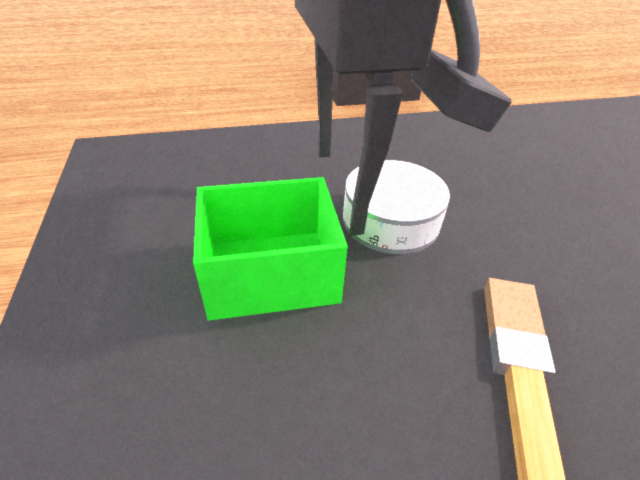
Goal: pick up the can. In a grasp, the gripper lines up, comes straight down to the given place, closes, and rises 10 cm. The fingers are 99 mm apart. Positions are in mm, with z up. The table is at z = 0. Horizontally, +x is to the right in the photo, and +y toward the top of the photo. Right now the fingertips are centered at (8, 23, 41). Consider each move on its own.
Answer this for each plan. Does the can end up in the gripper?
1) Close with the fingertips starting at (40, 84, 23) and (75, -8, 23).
Yes
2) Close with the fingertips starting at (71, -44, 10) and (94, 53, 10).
No
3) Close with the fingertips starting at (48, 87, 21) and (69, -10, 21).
Yes
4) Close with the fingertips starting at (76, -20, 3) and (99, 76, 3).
No
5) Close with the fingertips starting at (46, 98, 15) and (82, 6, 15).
No
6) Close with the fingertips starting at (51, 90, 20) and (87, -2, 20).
Yes
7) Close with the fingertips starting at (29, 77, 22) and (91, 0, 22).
Yes
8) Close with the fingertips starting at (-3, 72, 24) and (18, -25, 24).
No
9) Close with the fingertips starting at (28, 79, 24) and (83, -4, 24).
Yes
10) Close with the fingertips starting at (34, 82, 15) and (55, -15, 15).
Yes
